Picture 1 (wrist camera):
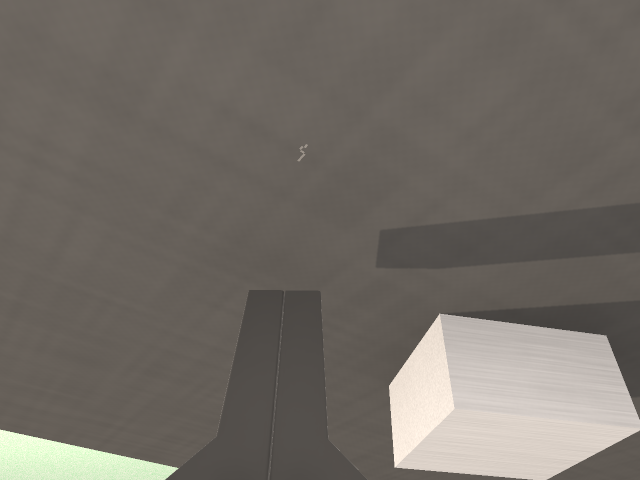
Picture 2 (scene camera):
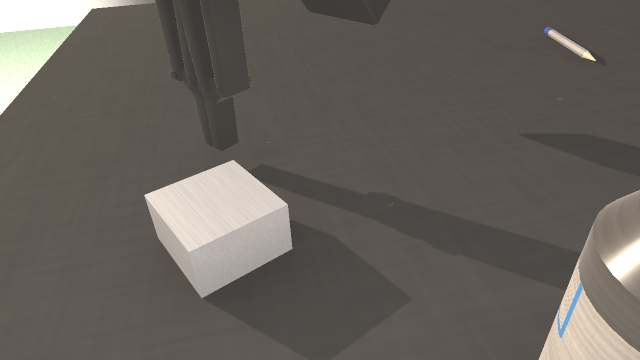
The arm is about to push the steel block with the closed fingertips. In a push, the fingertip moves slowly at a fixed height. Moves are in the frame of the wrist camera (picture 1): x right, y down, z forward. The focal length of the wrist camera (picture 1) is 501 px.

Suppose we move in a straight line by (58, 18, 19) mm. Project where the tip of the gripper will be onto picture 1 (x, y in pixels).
(514, 368)

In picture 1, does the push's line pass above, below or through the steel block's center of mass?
Above it

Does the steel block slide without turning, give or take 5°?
No

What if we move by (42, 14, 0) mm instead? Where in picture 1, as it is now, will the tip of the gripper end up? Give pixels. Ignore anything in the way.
(474, 373)

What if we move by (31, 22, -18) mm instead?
(447, 438)

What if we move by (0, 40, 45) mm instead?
(296, 417)

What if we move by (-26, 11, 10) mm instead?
(181, 349)

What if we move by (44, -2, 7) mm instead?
(476, 294)
